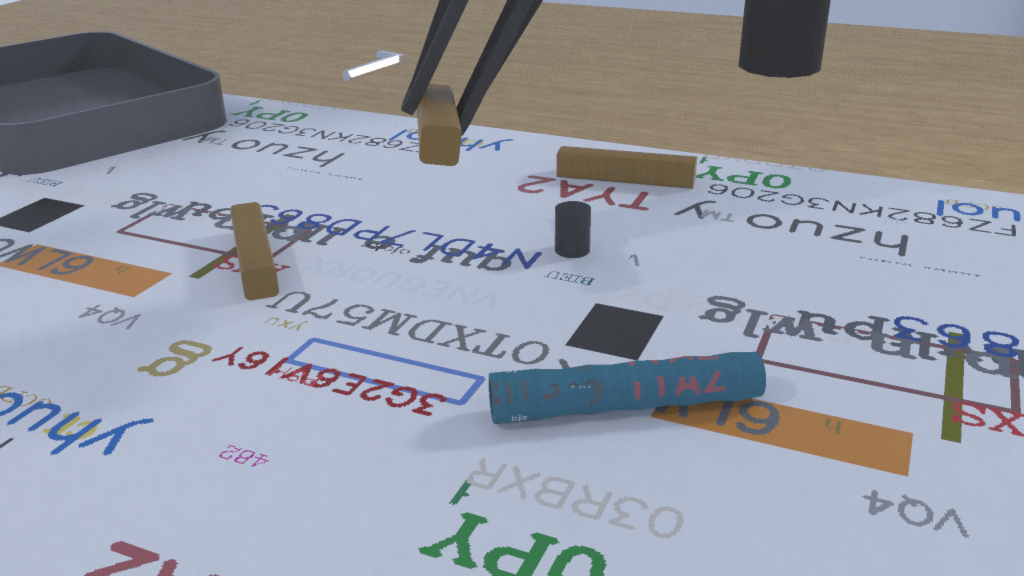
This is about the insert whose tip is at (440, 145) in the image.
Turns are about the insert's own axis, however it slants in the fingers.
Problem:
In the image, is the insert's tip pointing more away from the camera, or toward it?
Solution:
Toward
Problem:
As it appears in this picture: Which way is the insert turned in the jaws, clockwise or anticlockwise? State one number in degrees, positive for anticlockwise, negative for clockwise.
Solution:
20
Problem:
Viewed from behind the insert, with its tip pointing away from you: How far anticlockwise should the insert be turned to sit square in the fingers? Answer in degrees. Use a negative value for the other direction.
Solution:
20
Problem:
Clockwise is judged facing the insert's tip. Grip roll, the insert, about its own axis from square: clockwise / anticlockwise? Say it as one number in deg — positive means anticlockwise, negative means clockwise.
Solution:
20
